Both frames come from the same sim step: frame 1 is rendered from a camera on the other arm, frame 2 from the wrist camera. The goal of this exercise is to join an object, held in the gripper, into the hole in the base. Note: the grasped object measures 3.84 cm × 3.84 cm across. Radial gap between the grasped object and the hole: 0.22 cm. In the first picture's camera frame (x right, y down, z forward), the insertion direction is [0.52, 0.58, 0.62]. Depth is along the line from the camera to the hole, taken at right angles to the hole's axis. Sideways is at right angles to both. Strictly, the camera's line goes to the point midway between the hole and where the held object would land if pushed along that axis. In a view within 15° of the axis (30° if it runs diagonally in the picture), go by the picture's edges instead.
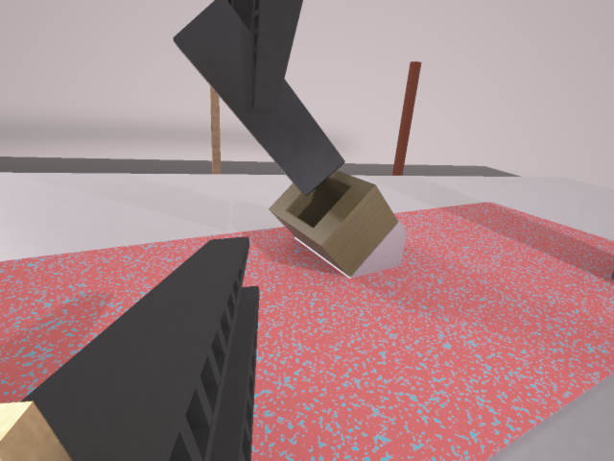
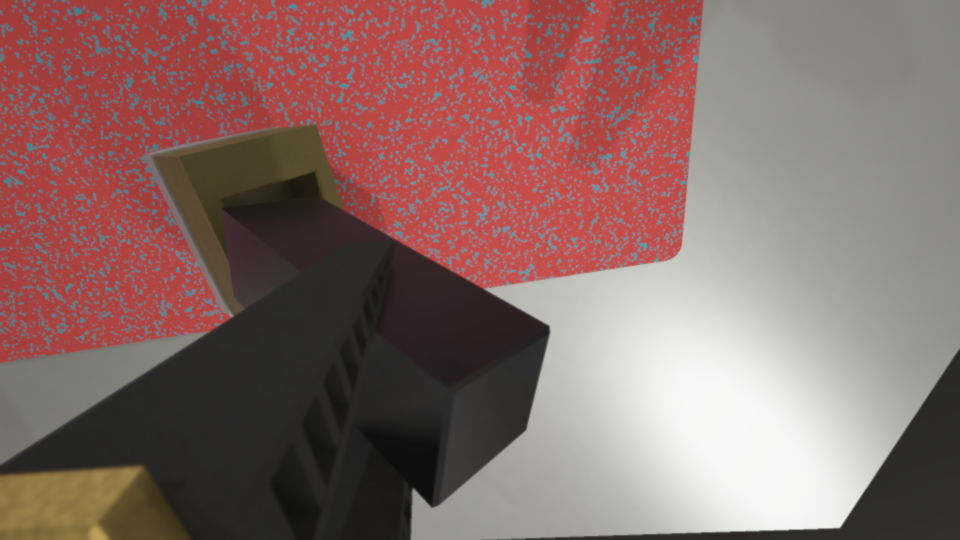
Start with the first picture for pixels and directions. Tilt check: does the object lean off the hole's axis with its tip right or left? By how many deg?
1° right
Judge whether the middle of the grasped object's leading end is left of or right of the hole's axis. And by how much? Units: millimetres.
13 mm right
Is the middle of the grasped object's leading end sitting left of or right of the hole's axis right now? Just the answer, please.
Right
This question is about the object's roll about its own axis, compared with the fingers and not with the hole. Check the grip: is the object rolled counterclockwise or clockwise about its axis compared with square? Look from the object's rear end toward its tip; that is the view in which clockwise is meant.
Clockwise
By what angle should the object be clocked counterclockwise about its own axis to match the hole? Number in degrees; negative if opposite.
11
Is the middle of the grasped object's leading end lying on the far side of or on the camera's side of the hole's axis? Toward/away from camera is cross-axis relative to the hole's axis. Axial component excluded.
Far side
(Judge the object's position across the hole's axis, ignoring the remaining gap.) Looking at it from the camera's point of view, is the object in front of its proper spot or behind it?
behind
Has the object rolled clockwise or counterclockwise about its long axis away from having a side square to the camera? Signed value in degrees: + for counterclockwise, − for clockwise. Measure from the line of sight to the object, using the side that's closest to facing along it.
5
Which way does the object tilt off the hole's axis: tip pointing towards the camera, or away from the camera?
Towards
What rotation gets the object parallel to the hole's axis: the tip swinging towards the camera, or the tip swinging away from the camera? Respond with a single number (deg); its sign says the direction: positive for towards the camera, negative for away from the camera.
-13
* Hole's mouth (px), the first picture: (316, 198)
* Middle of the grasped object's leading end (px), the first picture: (318, 174)
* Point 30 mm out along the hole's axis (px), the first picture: (295, 172)
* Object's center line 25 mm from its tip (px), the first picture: (298, 149)
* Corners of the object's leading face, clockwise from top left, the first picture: (296, 184), (329, 155), (344, 163), (306, 195)
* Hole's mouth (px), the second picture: (289, 229)
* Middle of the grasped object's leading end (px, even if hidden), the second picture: (275, 243)
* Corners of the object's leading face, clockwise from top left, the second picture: (223, 209), (313, 198), (316, 270), (235, 292)
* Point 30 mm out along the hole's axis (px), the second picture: (321, 237)
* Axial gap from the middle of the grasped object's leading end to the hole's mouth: 14 mm
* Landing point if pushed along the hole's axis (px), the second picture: (262, 239)
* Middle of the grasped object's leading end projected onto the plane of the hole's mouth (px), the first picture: (327, 186)
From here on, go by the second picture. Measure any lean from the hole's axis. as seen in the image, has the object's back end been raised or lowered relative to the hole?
it's been lowered.
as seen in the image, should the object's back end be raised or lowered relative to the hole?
it should be raised.
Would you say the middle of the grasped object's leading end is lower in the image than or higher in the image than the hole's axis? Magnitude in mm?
8 mm lower
